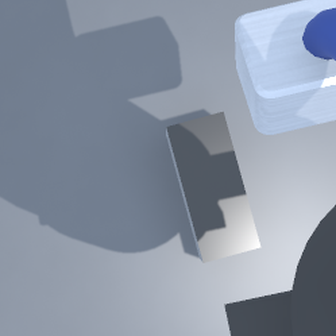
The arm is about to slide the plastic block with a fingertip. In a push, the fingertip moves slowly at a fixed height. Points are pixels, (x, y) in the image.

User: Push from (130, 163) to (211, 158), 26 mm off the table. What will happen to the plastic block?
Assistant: It slides, and turns clockwise by about 30° (seen from above).
